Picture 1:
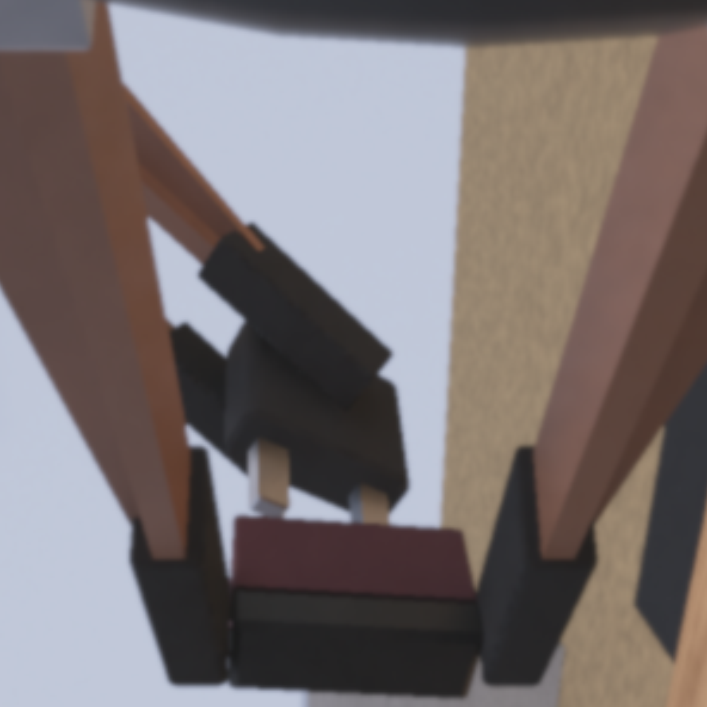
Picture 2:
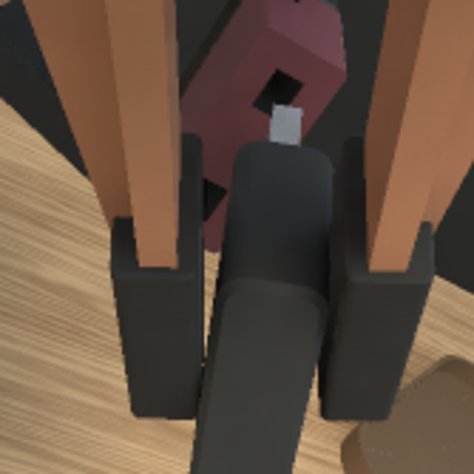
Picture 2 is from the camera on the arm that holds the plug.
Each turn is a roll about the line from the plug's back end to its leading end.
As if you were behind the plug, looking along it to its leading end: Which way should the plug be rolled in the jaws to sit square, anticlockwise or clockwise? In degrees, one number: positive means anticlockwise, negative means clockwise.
7
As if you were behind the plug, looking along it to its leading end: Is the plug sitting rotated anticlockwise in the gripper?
No
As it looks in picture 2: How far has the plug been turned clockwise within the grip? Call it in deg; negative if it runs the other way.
7
